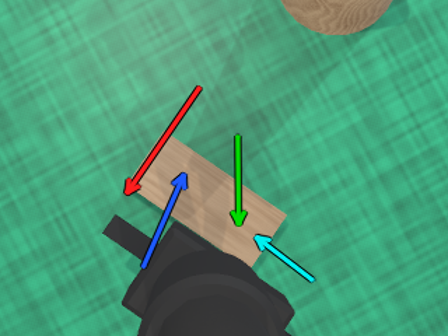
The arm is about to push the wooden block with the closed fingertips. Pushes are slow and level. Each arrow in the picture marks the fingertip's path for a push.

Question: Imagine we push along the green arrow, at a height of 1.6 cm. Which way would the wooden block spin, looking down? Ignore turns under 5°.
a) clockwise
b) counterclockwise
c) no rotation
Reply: a

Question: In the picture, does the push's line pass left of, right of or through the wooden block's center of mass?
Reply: Right of it

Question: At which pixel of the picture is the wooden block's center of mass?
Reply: [206, 198]

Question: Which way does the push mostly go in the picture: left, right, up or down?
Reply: down

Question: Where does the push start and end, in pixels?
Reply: From [237, 136] to [238, 223]
